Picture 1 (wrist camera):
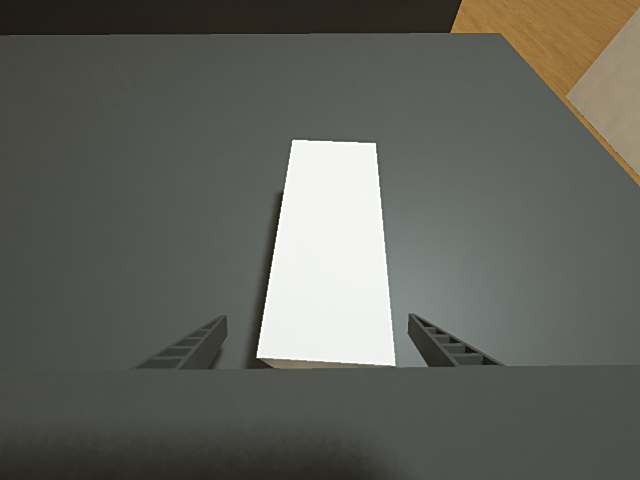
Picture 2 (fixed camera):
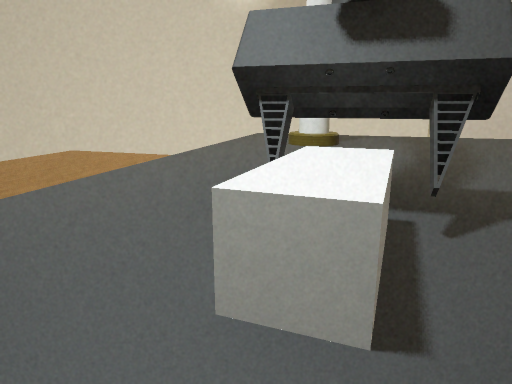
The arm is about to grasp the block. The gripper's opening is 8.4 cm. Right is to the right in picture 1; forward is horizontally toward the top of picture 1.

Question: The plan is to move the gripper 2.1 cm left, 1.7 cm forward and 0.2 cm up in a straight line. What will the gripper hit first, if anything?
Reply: The block
